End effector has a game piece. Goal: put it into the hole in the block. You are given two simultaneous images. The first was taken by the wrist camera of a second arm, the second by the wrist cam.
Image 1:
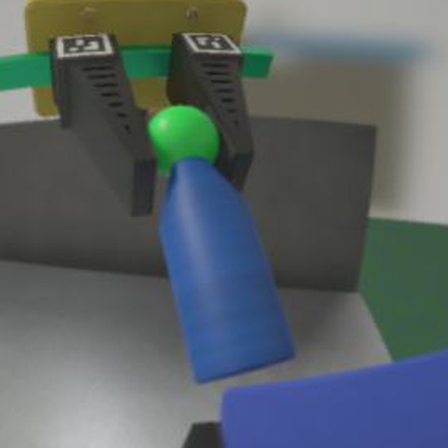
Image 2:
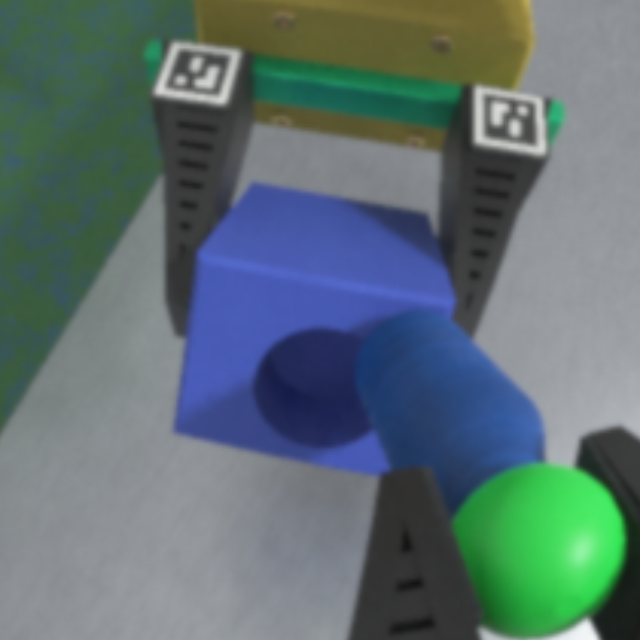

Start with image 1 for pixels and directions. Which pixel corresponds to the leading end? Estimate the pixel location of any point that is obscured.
(246, 372)
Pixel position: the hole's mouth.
(307, 391)
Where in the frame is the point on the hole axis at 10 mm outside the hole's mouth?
(300, 346)
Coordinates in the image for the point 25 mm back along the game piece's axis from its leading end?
(212, 248)
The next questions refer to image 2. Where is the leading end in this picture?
(412, 366)
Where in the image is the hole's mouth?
(321, 390)
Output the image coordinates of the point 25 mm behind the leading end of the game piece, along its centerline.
(456, 432)
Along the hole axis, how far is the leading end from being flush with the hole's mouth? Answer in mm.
4 mm
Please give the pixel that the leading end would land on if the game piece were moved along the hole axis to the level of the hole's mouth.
(411, 355)
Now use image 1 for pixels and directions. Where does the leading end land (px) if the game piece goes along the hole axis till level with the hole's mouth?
(248, 393)
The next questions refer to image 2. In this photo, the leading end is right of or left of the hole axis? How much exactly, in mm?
15 mm right
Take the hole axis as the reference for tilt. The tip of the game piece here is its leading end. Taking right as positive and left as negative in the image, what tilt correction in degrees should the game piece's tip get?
10.6°
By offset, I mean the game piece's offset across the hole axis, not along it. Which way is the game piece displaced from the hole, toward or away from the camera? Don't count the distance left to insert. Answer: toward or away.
toward
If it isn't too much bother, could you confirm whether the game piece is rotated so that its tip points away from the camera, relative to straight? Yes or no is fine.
Yes
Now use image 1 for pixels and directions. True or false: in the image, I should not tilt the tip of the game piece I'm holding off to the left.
False
